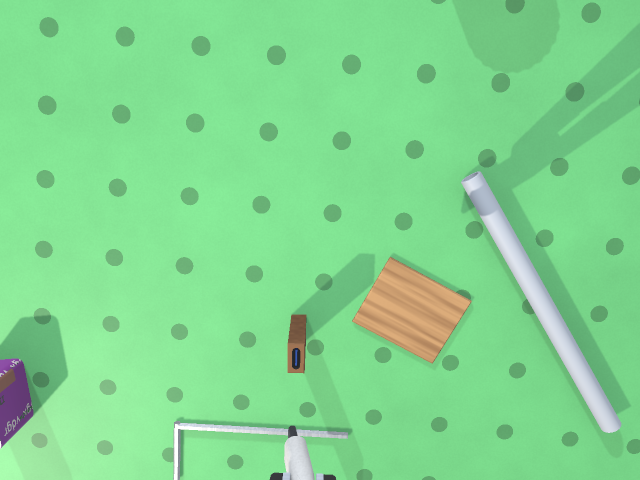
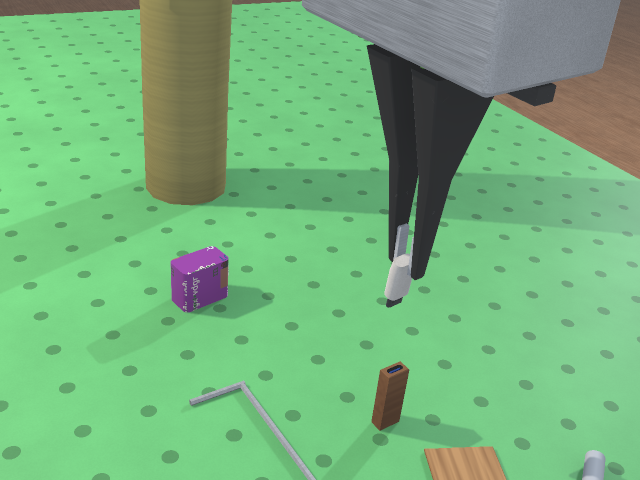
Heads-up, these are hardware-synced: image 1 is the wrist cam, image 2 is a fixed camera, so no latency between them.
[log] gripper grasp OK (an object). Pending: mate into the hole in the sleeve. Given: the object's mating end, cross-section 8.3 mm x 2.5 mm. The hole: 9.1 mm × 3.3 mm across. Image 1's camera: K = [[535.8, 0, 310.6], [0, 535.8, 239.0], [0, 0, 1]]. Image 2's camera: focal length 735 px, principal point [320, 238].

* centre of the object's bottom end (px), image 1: [291, 435]
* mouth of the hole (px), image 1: [296, 358]
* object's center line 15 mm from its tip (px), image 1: [298, 468]
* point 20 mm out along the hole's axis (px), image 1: [294, 381]
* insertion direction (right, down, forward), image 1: [0.01, -0.19, 0.98]
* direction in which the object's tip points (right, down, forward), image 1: [-0.17, -0.30, 0.94]
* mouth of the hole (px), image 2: [394, 369]
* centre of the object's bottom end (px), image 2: [393, 303]
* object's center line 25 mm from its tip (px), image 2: [403, 264]
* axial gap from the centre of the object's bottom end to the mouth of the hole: 42 mm
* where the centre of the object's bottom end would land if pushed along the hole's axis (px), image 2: [381, 375]
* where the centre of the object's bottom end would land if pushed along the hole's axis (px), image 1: [296, 378]
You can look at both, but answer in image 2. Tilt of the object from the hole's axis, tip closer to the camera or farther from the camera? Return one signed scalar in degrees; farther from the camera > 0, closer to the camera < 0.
+12
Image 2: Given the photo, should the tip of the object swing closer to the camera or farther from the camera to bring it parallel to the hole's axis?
closer
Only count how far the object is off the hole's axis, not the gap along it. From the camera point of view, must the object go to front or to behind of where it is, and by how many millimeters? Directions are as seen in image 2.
To behind, 6 mm
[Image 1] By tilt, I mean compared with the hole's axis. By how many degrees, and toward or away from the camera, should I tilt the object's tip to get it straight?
6 degrees, away from the camera.
